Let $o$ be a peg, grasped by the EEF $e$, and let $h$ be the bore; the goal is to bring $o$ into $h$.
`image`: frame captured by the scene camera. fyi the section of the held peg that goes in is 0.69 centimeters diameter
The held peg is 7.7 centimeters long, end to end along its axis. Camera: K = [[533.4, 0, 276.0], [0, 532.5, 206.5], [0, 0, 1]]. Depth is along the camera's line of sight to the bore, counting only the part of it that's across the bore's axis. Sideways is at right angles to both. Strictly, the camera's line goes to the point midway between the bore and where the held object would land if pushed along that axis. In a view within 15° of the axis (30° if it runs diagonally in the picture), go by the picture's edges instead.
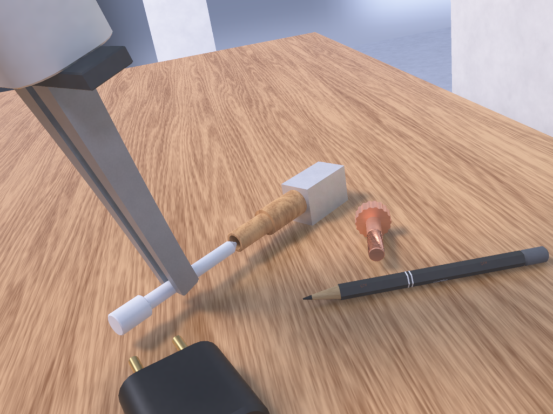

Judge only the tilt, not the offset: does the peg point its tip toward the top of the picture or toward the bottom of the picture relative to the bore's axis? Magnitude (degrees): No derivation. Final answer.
1 degree up
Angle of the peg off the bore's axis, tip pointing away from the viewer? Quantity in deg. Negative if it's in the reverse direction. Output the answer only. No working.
1
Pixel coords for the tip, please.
(235, 243)
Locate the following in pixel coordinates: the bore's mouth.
(234, 242)
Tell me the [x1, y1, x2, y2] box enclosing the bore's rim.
[229, 235, 240, 249]
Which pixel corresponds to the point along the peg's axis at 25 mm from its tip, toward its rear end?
(201, 266)
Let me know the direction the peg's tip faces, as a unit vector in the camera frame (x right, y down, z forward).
[0.63, -0.42, 0.65]
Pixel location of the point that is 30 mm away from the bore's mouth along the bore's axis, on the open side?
(192, 270)
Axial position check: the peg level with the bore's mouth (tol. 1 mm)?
yes
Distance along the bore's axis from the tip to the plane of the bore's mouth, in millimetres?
0.2 mm
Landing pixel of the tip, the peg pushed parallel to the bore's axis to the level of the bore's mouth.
(235, 243)
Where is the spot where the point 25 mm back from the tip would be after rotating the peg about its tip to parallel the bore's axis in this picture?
(200, 266)
